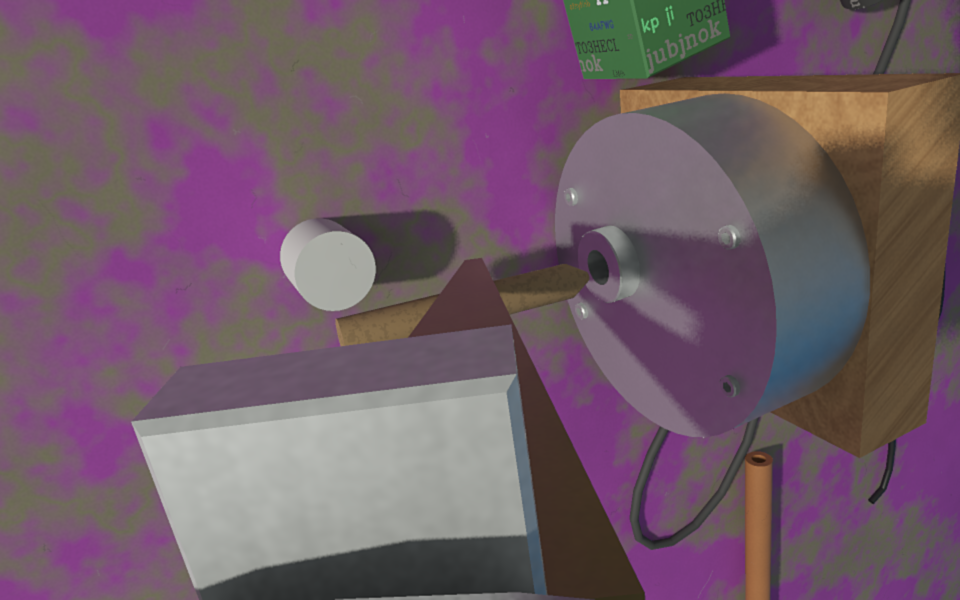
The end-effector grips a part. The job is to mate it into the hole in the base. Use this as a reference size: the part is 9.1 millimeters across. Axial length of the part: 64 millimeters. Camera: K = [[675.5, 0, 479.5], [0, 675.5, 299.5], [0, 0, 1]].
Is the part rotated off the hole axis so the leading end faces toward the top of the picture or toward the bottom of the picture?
Down

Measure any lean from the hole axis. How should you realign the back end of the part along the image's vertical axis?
Tilt it down
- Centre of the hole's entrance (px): (598, 267)
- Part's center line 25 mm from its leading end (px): (497, 298)
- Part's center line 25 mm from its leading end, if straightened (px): (501, 303)
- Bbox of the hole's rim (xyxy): [587, 249, 609, 284]
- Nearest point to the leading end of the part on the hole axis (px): (565, 277)
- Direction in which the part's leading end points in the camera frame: [0.92, -0.23, 0.31]

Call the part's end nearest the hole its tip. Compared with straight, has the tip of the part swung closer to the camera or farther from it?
closer

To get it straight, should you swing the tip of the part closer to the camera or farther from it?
farther
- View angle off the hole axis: 58°

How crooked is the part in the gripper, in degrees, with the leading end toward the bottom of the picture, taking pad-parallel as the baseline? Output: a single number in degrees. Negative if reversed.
2
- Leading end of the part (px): (586, 276)
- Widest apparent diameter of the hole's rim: 36 px
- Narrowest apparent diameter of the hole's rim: 19 px
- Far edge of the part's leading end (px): (584, 277)

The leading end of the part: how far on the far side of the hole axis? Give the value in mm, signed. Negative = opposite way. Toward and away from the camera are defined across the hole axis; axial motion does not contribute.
-10.9

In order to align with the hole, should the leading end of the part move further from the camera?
Yes
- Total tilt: 5°
